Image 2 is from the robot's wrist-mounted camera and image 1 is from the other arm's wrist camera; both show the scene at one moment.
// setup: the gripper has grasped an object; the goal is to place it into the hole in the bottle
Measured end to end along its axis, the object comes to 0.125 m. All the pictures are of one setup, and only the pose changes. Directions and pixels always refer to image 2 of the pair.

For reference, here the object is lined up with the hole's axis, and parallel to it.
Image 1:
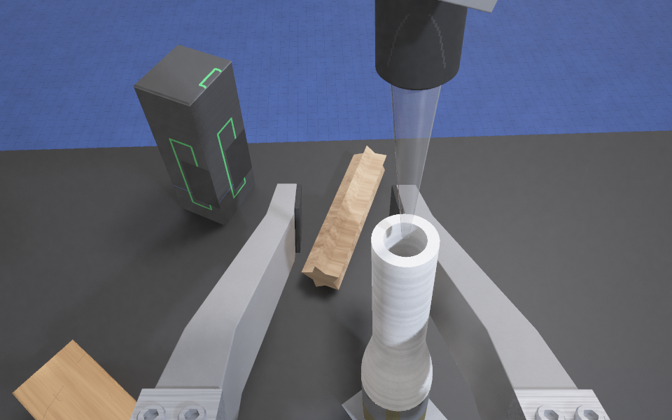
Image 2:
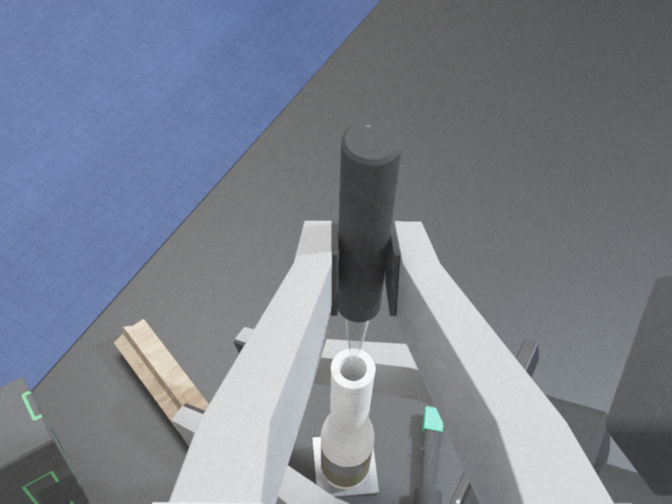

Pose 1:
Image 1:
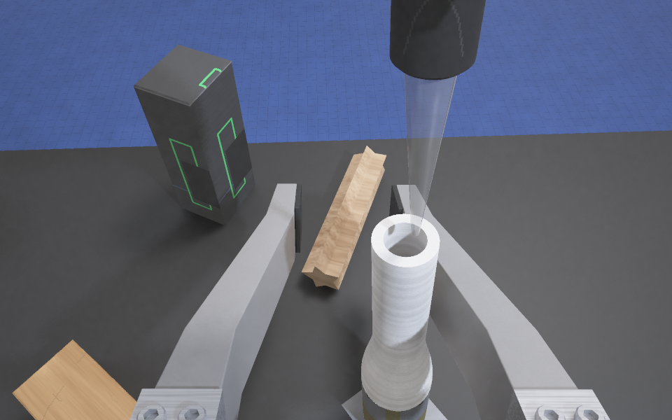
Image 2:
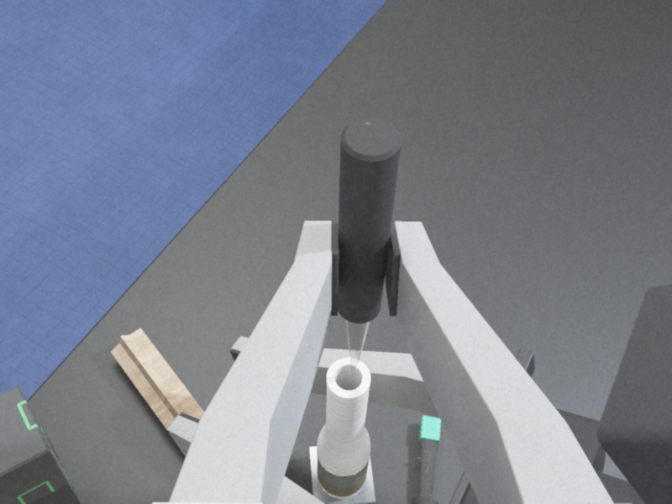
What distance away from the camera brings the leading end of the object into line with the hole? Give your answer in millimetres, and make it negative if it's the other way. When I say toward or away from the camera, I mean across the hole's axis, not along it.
-2
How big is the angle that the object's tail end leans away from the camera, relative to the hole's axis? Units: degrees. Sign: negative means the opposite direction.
1
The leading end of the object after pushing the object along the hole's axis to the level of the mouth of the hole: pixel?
(353, 374)

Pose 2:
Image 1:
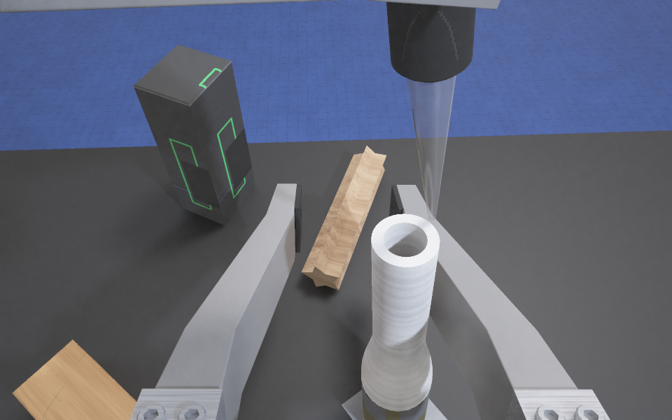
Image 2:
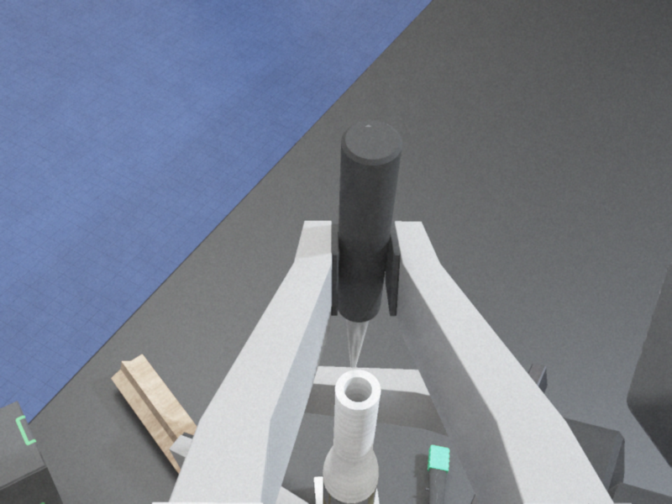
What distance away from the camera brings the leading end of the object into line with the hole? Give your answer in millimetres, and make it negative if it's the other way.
-9
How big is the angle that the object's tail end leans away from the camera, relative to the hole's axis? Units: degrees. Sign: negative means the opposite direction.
-6
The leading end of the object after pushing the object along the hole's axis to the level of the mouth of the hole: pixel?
(353, 367)

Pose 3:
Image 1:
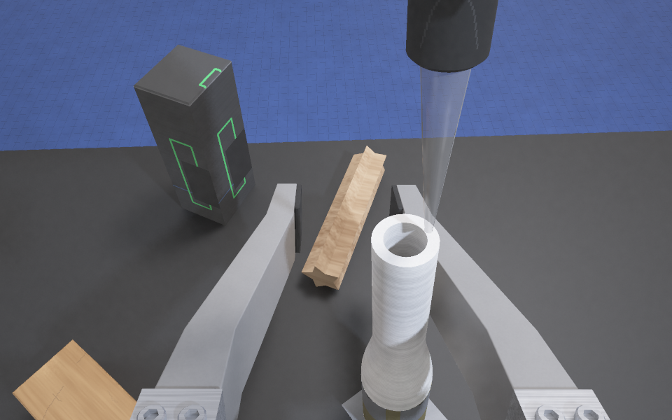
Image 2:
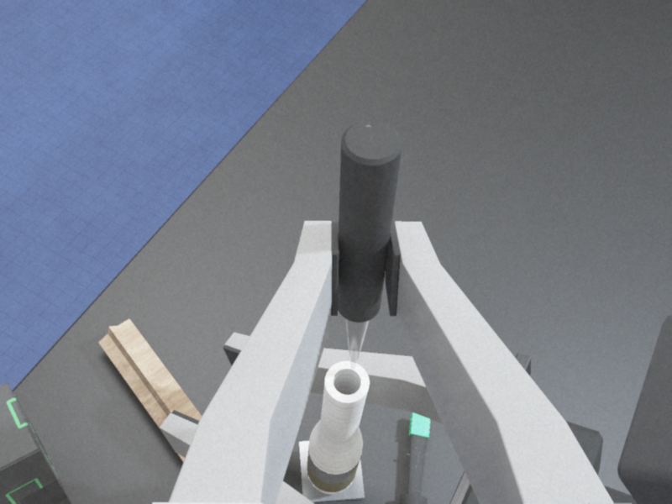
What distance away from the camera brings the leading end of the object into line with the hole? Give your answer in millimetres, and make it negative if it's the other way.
-6
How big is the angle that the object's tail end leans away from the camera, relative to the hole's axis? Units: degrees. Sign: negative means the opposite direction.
1
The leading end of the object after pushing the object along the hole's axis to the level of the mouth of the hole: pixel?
(352, 369)

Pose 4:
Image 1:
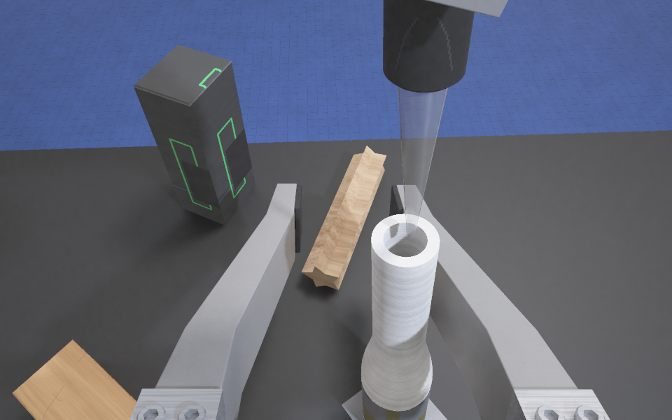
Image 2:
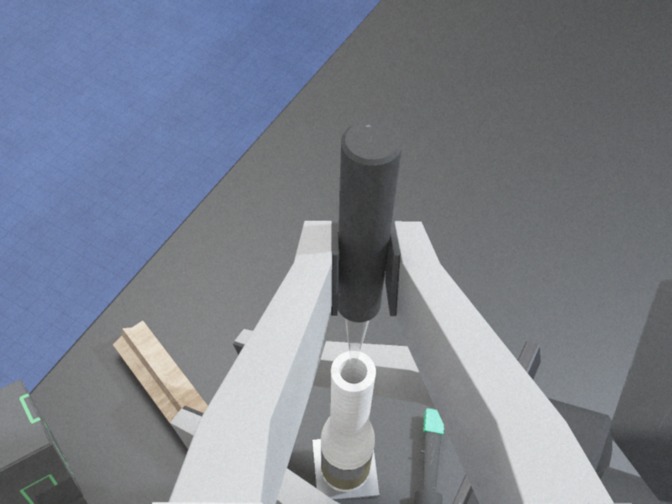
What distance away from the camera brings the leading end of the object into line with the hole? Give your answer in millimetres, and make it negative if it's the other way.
-2
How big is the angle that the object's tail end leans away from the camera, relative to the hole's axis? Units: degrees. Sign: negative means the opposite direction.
0
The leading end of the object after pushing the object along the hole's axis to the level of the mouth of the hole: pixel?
(353, 366)
